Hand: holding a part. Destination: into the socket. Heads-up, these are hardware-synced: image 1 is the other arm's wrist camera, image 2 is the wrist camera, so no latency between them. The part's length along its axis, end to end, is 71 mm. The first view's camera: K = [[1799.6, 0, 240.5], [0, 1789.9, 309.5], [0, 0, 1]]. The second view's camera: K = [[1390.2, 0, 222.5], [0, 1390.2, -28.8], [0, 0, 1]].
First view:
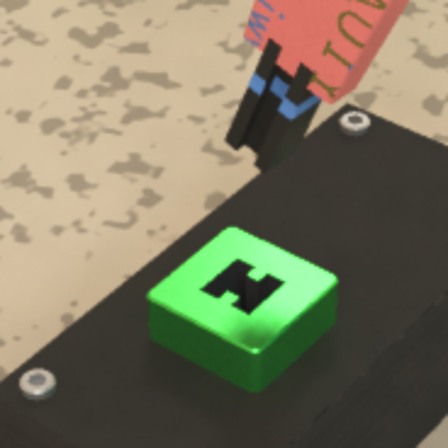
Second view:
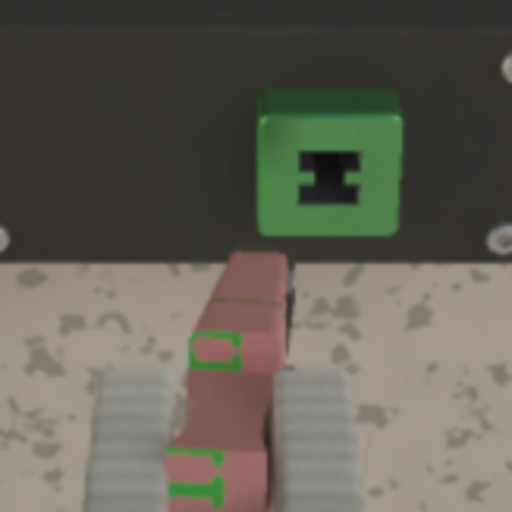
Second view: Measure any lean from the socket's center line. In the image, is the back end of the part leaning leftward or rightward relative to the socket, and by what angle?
Leftward, 4°
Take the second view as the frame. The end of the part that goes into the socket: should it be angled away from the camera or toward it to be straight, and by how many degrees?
Toward the camera, 19°
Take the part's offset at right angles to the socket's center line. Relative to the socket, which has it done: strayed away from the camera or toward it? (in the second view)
away
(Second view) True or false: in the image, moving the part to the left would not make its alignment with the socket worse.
False
